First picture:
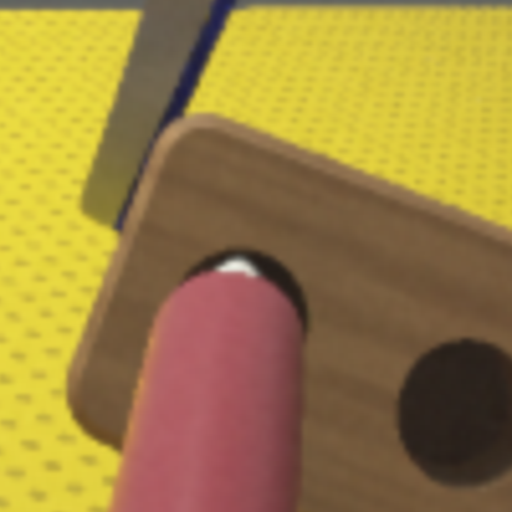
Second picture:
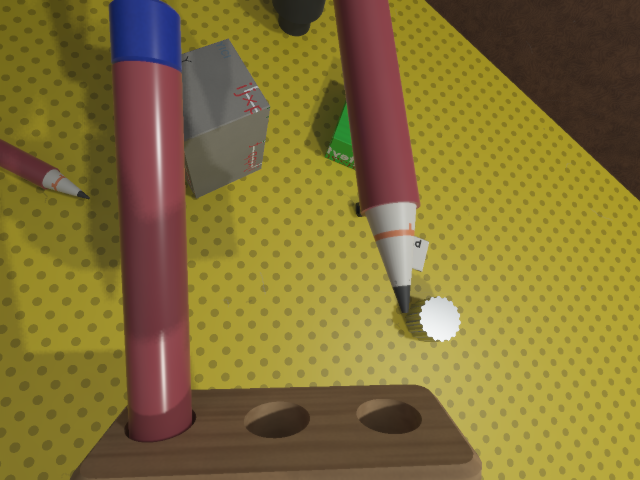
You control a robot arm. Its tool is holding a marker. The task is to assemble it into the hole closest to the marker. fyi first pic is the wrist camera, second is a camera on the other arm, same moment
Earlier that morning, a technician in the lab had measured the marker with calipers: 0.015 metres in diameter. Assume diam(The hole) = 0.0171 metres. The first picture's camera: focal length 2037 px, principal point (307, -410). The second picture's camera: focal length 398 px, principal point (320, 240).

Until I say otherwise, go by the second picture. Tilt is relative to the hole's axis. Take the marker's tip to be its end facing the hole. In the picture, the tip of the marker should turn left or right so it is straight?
left
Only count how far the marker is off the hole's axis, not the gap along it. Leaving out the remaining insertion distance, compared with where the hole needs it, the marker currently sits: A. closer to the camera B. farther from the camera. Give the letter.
A
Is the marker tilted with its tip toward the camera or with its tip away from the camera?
It's tilted 15° with its tip toward the camera.
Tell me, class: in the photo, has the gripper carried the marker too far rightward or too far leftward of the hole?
It has carried it too far rightward.
